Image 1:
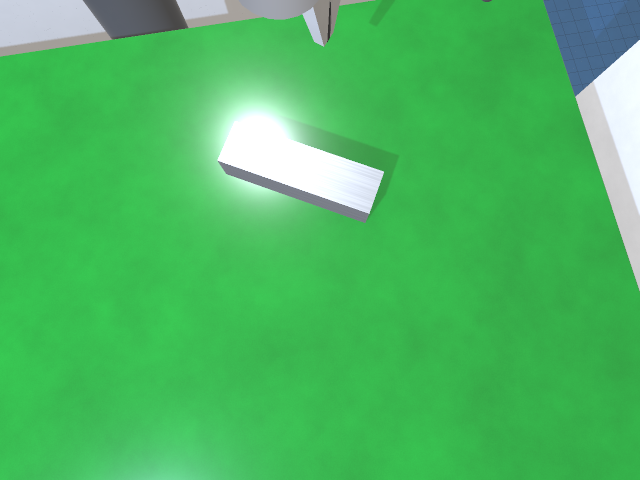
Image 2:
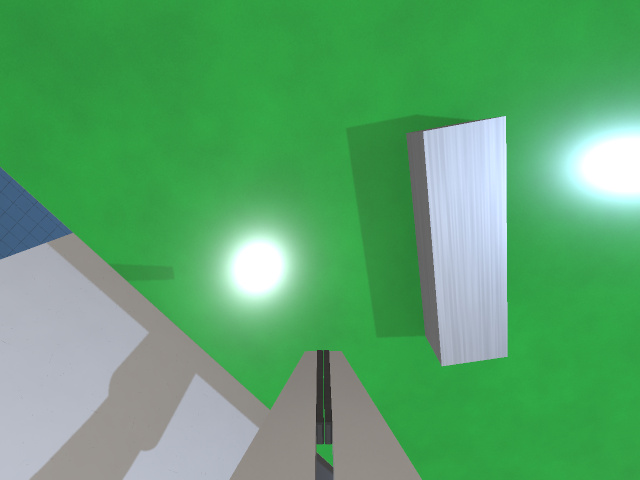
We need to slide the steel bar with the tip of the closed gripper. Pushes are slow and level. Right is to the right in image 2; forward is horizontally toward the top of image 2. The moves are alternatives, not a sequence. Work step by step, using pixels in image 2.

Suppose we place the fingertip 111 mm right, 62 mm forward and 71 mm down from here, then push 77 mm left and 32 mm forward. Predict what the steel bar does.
Center of mass: [457, 247]
Path: [525, 177] to [386, 115]
Looking along the push, its line passes 49 mm right of the center of mass.
Pushing on the right turns it counterclockwise.
Answer: It slides, and turns counterclockwise by about 30° (seen from above).

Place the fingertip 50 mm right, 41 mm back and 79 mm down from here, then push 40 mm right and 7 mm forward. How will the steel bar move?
Center of mass: [457, 247]
Path: [396, 333] to [457, 324]
Looking along the push, its line passes 59 mm right of the center of mass.
Pushing on the right turns it counterclockwise.
Answer: It slides, and turns counterclockwise by about 25° (seen from above).

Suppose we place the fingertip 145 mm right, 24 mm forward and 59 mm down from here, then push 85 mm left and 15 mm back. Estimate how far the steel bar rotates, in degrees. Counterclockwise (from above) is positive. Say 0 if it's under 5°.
Center of mass: [457, 247]
Path: [588, 249] to [428, 275]
Looking along the push, its line passes 10 mm left of the center of mass.
Pushing on the left turns it clockwise.
Answer: -38

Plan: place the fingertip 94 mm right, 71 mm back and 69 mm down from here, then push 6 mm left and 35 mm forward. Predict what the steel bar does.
Center of mass: [457, 247]
Path: [464, 380] to [462, 334]
The line of the push goes through the center of mass.
That leaves almost no lever to turn it.
Answer: It slides along with almost no turn.

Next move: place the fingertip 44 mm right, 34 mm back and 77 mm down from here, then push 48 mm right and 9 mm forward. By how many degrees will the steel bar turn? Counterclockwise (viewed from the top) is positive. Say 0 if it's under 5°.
Center of mass: [457, 247]
Path: [388, 326] to [464, 314]
Looking along the push, its line passes 51 mm right of the center of mass.
Pushing on the right turns it counterclockwise.
Answer: 26

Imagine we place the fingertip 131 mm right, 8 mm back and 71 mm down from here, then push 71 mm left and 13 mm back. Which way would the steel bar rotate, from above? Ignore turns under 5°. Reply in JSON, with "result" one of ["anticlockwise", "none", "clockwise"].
Center of mass: [457, 247]
Path: [536, 292] to [419, 311]
Looking along the push, its line passes 40 mm left of the center of mass.
Pushing on the left turns it clockwise.
Answer: {"result": "clockwise"}
